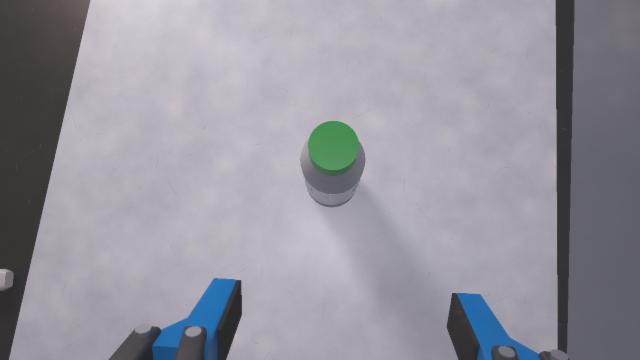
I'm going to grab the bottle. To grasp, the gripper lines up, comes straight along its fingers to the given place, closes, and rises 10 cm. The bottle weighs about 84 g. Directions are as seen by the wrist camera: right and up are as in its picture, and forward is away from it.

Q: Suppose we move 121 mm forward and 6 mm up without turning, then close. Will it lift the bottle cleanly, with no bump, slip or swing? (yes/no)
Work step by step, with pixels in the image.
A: Open fingertips: (274, 238) and (392, 244)
Their height above the table: 48 mm
Way in: clear.
Between the pads: nothing. They close 26 mm to the side of it.
Answer: no

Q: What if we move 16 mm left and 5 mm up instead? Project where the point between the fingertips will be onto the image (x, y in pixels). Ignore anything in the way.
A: (301, 291)

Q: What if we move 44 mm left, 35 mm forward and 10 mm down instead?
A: (244, 303)

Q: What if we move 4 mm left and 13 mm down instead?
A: (333, 337)

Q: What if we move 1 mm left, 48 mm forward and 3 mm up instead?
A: (338, 269)
